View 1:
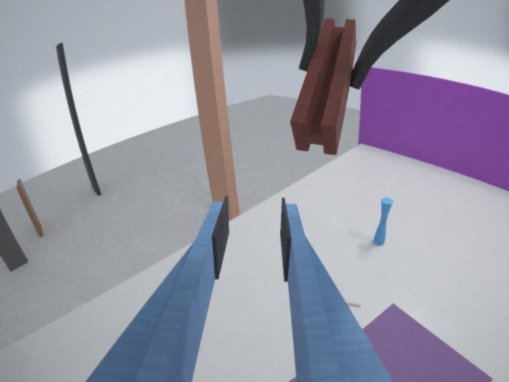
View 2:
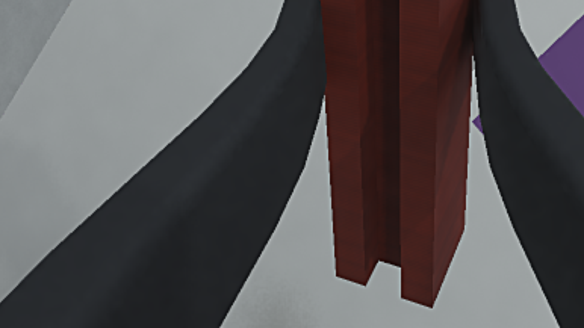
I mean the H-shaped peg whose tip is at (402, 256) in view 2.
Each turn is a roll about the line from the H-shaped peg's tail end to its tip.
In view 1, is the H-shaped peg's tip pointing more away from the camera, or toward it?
Toward

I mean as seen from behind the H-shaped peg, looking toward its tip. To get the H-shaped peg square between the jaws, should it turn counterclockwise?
Yes
